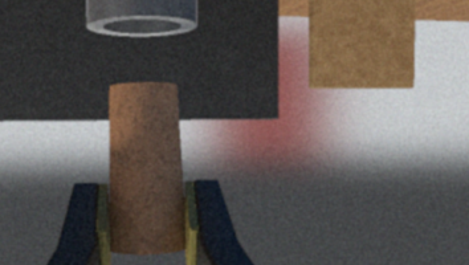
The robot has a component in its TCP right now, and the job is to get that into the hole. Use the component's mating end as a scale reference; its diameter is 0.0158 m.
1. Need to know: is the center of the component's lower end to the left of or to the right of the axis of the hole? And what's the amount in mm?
0.0 mm
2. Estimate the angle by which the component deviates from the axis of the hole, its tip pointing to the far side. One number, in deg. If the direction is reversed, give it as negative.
0
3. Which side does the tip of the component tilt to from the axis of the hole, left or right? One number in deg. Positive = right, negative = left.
-1
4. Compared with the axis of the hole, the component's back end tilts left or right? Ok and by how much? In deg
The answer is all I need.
1° right
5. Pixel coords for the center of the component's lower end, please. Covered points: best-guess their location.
[143, 85]
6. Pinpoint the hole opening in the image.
[142, 26]
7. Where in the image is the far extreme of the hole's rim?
[142, 33]
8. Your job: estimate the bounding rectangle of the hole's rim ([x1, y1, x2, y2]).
[102, 19, 181, 33]
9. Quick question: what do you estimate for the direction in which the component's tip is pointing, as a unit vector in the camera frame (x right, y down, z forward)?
[-0.03, -1.00, -0.09]
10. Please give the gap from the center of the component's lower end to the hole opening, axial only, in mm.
12.3
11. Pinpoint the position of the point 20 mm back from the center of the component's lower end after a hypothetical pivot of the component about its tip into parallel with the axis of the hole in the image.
[145, 179]
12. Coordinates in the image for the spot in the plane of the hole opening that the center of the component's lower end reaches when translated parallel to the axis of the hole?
[142, 26]
